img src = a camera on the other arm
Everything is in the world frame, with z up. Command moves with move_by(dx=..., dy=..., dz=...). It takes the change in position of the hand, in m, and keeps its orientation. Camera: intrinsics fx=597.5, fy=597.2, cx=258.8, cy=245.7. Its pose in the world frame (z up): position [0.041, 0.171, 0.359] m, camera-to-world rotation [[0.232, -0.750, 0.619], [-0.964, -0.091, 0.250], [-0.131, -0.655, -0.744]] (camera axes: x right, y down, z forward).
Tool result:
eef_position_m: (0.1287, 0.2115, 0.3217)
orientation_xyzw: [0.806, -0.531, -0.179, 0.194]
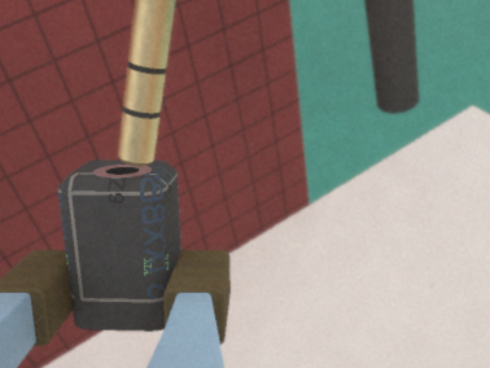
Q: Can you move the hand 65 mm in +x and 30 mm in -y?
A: move_by(dx=0.0650, dy=-0.0300, dz=0.0000)
